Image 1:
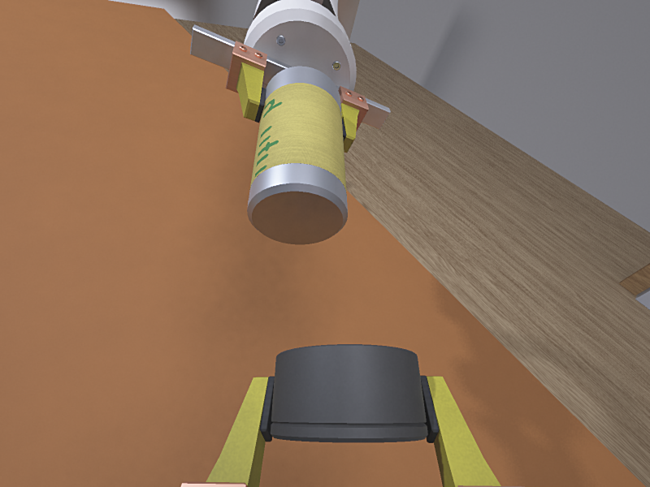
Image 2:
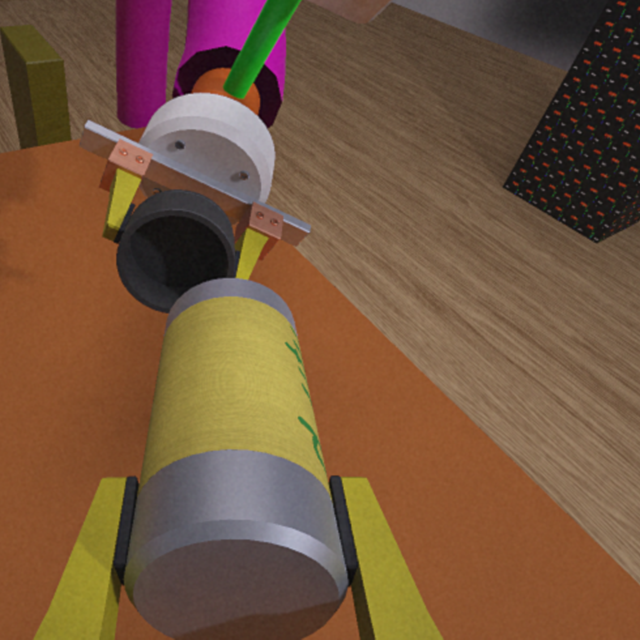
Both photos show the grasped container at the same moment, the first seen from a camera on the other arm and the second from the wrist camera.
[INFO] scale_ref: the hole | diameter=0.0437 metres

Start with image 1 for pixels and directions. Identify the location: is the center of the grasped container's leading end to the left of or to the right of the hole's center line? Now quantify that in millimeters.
18.8 mm left
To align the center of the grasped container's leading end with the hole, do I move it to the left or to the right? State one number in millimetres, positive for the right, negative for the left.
18.8
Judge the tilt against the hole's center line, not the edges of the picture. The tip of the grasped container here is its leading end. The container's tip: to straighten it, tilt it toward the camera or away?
Away, by 2°.
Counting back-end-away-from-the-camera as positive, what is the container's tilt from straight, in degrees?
2 degrees
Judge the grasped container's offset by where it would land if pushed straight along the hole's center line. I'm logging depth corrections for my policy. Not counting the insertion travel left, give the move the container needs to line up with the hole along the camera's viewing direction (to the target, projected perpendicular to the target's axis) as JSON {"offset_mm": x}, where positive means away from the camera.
{"offset_mm": 11.4}
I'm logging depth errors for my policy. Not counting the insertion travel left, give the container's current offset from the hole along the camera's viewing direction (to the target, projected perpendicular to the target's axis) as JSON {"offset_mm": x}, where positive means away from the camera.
{"offset_mm": -11.4}
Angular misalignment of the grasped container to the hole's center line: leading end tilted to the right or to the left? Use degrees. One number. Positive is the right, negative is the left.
1
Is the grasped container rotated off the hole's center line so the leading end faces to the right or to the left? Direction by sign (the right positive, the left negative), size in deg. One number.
1
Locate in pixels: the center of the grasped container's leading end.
(297, 221)
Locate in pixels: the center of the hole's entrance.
(345, 357)
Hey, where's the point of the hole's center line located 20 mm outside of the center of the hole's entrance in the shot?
(344, 303)
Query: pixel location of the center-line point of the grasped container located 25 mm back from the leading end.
(299, 175)
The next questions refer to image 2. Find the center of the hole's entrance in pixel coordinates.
(175, 264)
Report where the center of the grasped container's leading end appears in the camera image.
(229, 329)
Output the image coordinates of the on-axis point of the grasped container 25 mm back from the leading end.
(231, 385)
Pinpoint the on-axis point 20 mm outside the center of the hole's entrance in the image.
(171, 289)
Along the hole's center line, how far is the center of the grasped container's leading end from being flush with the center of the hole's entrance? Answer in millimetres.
50.4 mm
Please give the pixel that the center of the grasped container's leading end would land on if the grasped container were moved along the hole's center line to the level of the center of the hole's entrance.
(228, 257)
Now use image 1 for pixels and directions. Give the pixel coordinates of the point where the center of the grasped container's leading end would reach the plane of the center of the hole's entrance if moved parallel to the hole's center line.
(290, 351)
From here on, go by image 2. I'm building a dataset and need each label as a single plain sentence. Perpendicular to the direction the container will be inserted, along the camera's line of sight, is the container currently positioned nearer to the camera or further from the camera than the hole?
It is positioned nearer to the camera.
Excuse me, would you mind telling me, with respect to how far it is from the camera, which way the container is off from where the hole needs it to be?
Too near the camera
